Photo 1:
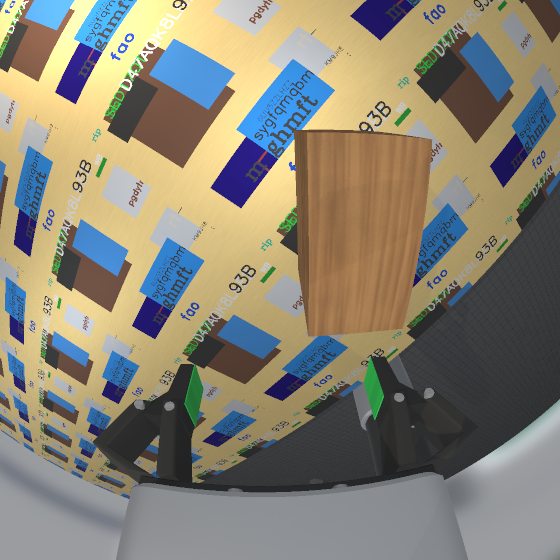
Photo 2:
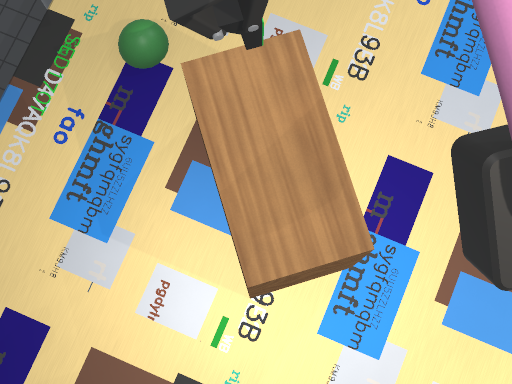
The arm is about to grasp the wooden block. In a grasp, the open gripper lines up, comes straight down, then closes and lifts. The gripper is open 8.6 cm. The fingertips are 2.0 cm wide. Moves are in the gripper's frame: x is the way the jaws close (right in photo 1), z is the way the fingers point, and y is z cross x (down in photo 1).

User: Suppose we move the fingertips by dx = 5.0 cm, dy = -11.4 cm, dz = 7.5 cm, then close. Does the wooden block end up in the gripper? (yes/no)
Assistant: yes

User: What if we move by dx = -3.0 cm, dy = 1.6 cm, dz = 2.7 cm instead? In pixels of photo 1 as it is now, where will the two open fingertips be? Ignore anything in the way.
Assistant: [168, 359] and [304, 358]

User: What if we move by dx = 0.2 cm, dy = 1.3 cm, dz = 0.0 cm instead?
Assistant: [208, 392] and [365, 386]

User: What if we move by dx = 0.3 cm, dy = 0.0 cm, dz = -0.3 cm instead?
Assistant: [204, 381] and [373, 374]

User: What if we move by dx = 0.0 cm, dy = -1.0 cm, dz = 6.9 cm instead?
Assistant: [216, 289] and [342, 284]

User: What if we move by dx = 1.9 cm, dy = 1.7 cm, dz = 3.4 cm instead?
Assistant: [245, 354] and [378, 347]

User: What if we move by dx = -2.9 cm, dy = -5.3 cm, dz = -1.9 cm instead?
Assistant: [95, 318] and [322, 314]

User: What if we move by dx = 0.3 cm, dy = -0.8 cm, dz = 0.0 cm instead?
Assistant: [201, 366] and [374, 359]

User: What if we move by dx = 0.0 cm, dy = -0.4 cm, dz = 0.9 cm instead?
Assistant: [201, 359] and [363, 353]
